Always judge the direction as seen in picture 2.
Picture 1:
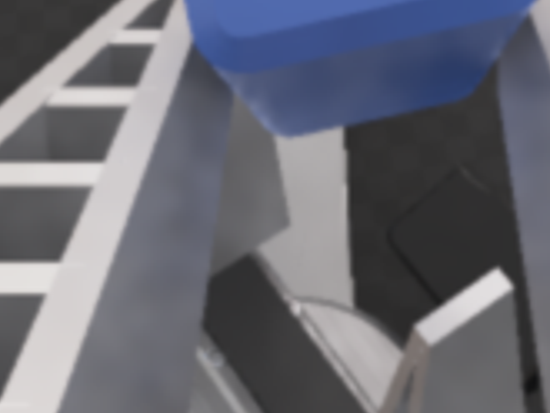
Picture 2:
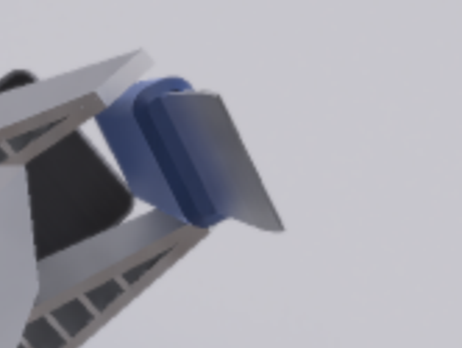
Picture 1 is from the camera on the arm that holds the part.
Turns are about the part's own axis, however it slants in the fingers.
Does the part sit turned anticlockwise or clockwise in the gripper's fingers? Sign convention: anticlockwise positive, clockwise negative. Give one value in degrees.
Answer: -12.7
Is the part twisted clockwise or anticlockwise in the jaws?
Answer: Clockwise
